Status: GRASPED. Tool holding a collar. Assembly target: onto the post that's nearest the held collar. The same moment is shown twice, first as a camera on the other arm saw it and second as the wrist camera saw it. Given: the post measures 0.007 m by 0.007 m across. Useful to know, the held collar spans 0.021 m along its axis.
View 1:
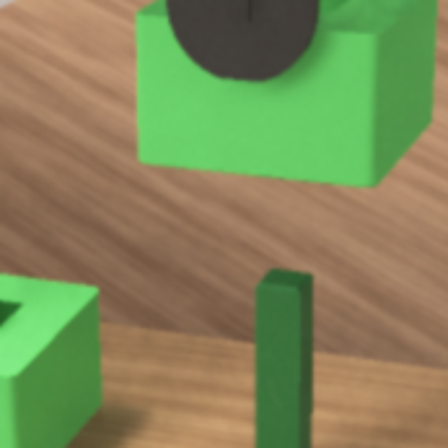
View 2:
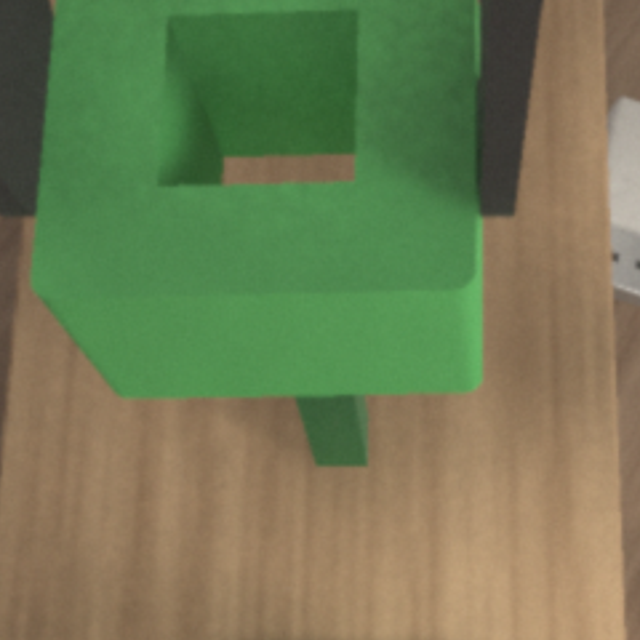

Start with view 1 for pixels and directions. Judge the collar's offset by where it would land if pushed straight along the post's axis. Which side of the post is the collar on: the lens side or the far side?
the lens side

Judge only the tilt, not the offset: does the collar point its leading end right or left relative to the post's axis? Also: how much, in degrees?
Left, 1 deg

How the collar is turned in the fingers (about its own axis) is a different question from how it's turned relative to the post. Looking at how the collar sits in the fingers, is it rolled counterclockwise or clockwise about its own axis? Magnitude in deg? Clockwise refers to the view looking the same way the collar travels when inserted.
0 deg

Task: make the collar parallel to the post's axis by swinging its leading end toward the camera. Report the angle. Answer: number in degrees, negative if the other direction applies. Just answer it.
-3

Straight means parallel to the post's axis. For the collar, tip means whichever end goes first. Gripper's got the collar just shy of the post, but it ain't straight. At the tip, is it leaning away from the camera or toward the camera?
Toward

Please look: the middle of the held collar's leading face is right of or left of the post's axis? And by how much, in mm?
Right, 0.8 mm

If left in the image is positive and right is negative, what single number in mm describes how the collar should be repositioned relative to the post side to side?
+0.8 mm
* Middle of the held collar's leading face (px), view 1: (290, 141)
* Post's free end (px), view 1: (284, 277)
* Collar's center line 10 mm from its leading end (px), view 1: (291, 72)
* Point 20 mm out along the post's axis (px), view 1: (284, 148)
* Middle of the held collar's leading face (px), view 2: (301, 228)
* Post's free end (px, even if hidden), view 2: (316, 335)
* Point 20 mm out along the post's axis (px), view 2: (295, 245)
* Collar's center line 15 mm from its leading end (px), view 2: (272, 137)
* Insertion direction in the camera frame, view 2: [0.00, 0.26, 0.97]
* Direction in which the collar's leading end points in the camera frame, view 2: [0.05, 0.25, 0.97]
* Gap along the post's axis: 21.4 mm
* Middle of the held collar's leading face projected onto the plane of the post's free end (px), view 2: (323, 326)
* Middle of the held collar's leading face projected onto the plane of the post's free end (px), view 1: (289, 280)

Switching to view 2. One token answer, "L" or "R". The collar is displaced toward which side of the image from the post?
R

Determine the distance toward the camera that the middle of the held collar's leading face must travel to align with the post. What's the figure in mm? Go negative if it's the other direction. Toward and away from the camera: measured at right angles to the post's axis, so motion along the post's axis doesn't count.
0.9

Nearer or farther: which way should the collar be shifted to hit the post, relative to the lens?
Nearer
